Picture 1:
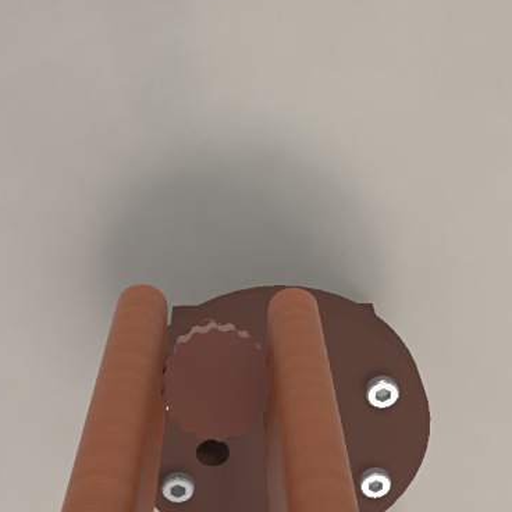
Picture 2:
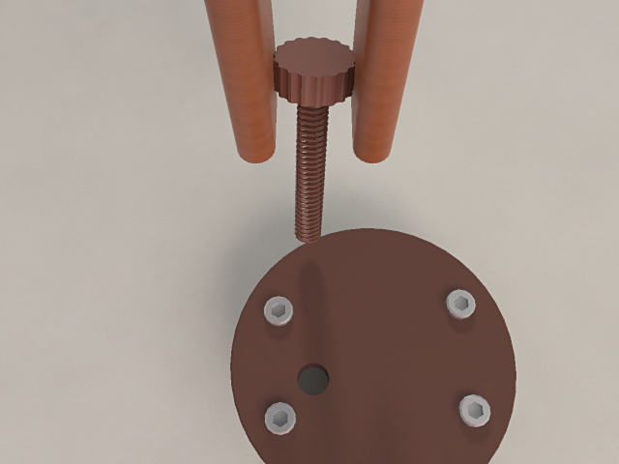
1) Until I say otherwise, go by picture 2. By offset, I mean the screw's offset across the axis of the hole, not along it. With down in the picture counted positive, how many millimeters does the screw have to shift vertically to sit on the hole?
30.5 mm
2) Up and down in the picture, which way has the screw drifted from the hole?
Up
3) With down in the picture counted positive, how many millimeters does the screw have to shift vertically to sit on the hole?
30.5 mm
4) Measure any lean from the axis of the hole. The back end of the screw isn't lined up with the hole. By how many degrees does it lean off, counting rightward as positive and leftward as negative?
+2°
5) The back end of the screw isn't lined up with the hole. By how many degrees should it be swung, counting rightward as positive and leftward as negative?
-2°
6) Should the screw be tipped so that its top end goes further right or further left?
left
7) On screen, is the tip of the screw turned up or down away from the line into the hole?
down
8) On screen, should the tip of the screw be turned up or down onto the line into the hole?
up
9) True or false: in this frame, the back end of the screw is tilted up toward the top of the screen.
True
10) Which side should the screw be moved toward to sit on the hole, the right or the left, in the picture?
right
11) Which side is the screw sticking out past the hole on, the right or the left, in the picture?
left
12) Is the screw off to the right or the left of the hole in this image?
The left
